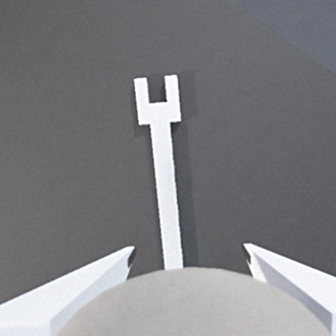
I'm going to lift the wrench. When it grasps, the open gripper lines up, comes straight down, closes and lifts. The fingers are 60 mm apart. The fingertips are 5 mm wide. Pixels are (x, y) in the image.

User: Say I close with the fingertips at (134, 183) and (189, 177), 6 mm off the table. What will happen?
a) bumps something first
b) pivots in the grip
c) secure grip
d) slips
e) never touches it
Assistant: c
